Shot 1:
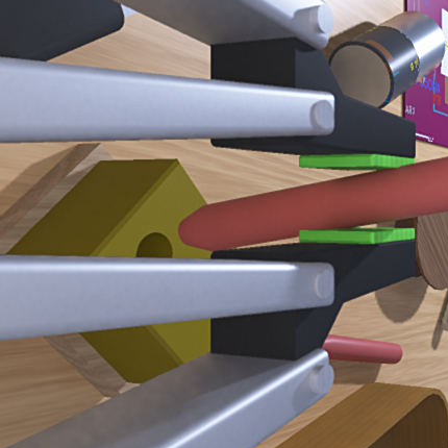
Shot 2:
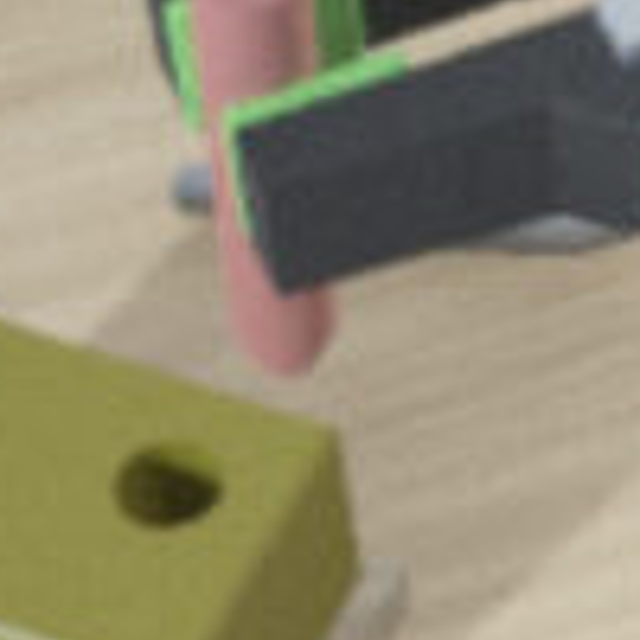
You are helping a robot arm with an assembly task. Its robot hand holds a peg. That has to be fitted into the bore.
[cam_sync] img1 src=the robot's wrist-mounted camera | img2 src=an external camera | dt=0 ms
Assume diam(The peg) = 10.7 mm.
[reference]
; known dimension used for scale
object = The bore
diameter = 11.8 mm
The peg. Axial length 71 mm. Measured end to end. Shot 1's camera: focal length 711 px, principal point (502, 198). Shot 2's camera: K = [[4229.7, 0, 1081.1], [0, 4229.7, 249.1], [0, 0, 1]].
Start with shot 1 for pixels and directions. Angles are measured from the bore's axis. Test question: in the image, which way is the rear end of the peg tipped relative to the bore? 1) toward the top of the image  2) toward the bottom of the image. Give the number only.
1
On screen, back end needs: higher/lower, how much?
Lower, 9°
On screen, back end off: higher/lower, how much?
Higher, 9°
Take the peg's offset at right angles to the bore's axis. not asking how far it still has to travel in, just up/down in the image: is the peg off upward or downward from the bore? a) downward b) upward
b
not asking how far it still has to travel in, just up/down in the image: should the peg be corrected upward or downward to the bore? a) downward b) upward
a
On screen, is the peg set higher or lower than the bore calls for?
higher
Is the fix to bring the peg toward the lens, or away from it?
Away from the lens, 13.9 mm.
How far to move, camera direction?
13.9 mm away from the camera.
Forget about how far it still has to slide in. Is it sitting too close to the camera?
Yes
